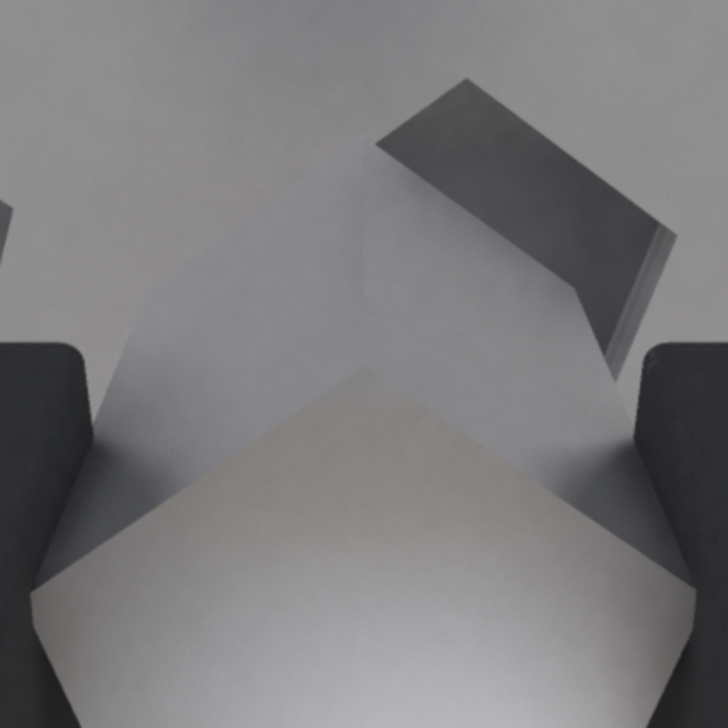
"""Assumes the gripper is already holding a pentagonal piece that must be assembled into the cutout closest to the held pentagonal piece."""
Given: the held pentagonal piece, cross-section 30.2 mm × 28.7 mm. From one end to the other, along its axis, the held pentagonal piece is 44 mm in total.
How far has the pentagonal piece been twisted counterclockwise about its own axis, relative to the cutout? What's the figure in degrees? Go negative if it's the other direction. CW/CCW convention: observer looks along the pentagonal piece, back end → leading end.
0
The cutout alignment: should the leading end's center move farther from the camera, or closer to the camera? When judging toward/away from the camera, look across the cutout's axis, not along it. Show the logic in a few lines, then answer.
Leading end at (361, 353), cutout at (460, 302)
Gap along the axis ≈ 17.7 mm
Pushed straight in, it lands at (361, 278)
Its miss has a component of 33.5 px closer to the camera
Scale that way ≈ 11.41 px/mm
Offset = 33.5 / 11.41 = 2.9 mm
Final answer: Farther
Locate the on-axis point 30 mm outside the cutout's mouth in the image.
(489, 448)
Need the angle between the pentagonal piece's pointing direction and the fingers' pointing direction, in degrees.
12
